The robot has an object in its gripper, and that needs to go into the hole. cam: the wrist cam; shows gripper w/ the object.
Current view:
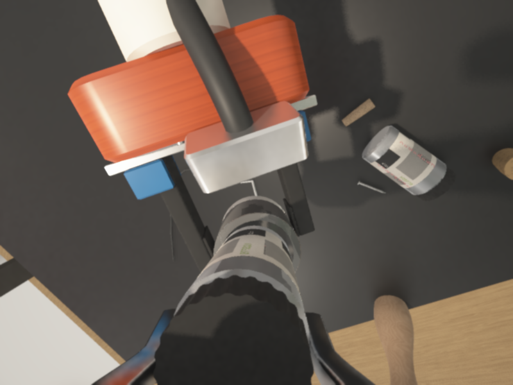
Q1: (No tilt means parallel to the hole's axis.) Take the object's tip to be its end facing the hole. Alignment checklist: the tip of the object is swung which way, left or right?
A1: right
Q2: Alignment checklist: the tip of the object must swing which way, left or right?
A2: left
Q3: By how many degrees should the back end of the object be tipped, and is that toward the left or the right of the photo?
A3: 4.9°, toward the right.
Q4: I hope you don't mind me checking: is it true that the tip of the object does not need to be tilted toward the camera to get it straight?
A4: No
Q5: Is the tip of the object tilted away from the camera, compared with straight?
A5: Yes
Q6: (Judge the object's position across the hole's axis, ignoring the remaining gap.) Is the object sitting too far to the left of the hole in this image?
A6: Yes
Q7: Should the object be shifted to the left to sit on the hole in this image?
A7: No
